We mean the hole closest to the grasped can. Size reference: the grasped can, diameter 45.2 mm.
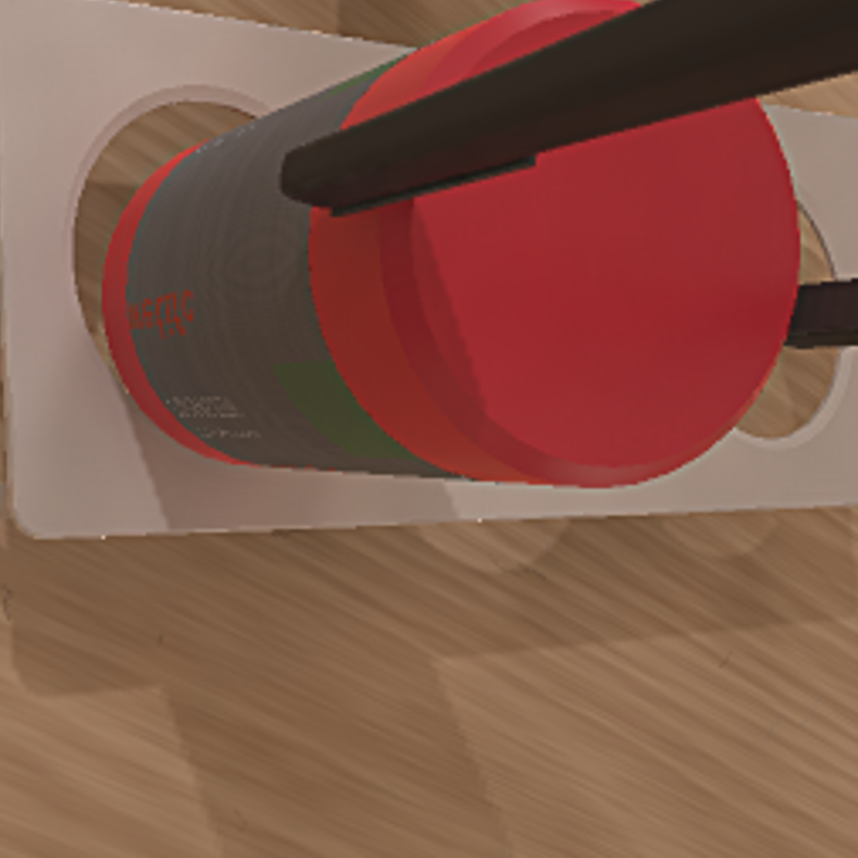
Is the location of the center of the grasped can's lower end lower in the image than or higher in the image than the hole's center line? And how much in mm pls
5 mm lower

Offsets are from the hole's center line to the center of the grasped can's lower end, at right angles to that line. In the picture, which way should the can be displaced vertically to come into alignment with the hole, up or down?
Up

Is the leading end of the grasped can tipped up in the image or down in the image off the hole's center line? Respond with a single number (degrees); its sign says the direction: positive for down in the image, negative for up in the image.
-2

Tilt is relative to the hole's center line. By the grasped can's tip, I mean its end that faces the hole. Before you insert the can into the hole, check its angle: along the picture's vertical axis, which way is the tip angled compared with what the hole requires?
Up

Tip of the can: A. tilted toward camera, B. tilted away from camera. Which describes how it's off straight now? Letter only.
B

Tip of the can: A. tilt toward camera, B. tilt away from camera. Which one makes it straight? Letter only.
A
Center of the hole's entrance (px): [223, 268]
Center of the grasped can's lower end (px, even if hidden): [250, 301]
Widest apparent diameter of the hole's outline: 346 px
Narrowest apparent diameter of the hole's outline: 273 px
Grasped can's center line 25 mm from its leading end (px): [342, 285]
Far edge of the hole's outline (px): [348, 233]
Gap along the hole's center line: 5 mm
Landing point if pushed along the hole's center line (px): [228, 307]
